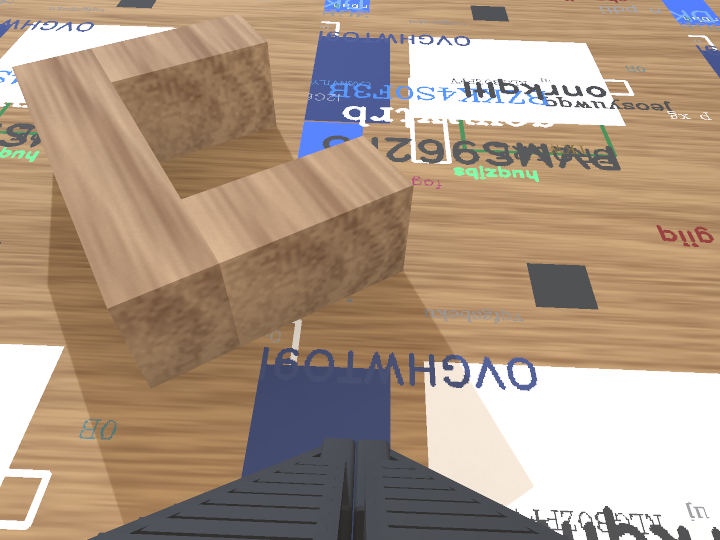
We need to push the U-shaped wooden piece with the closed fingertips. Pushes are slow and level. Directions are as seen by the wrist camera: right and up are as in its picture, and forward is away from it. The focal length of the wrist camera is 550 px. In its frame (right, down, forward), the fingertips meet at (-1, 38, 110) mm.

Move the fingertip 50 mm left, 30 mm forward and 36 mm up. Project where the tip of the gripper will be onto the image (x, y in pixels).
(159, 279)

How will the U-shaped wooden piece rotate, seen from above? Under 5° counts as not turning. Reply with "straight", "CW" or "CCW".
CW

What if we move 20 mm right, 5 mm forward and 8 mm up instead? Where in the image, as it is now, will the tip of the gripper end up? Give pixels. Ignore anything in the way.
(451, 411)
